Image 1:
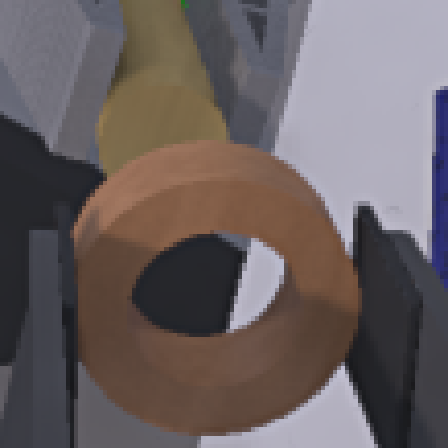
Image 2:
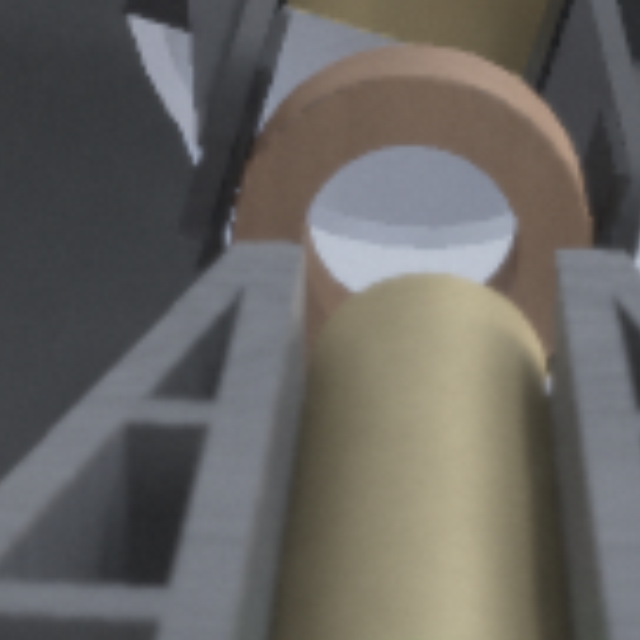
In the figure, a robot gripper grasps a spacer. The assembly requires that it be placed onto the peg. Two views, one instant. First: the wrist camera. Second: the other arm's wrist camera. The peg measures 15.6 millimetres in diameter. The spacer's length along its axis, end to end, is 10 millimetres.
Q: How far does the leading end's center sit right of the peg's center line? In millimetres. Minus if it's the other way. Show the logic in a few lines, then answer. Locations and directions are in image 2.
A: Leading end at (410, 250), peg at (426, 385)
Gap along the axis ≈ 28.9 mm
Pushed straight on, it lands at (403, 393)
Its miss has a component of 22.7 px left
Scale that way ≈ 15.48 px/mm
Offset = 22.7 / 15.48 = 1.5 mm
=> -1.5
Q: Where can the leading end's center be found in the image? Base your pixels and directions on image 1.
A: (202, 264)
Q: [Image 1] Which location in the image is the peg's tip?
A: (163, 146)
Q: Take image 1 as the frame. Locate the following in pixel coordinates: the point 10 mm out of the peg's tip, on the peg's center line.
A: (171, 179)
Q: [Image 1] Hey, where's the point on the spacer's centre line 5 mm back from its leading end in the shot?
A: (208, 288)
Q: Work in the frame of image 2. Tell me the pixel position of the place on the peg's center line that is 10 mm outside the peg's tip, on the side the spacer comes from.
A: (428, 331)
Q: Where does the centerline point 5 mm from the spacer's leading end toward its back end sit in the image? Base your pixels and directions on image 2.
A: (411, 230)
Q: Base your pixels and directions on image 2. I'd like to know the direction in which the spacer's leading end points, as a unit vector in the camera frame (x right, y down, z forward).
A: [-0.02, 0.23, -0.97]
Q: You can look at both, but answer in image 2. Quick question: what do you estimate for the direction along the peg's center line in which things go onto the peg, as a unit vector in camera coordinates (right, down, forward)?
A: [-0.02, 0.23, -0.97]
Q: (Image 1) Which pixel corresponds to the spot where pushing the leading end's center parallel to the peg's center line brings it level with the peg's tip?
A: (173, 153)
